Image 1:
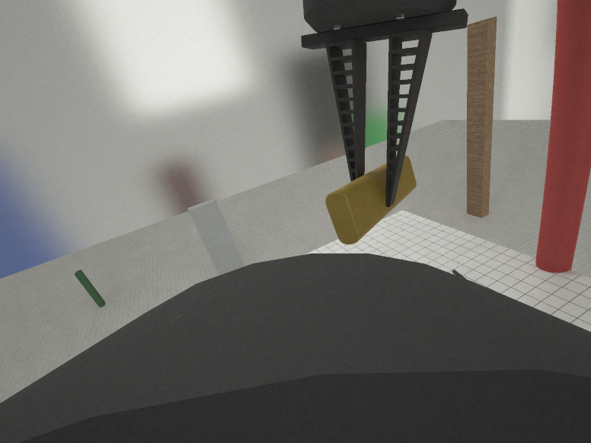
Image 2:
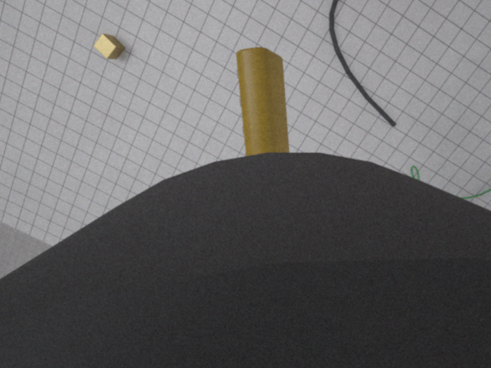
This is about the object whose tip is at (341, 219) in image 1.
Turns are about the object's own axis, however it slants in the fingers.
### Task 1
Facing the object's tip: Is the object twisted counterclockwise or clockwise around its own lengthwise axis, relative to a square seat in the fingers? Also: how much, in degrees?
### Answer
counterclockwise, 19.7°

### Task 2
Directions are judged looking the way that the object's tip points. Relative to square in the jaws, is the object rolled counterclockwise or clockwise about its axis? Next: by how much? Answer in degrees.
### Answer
clockwise, 19.7°

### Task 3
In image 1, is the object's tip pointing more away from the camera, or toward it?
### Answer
toward

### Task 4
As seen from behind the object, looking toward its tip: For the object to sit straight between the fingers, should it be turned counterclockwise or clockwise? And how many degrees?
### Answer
counterclockwise, 19.7°

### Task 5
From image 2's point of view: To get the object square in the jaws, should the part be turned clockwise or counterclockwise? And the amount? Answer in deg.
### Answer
counterclockwise, 19.7°
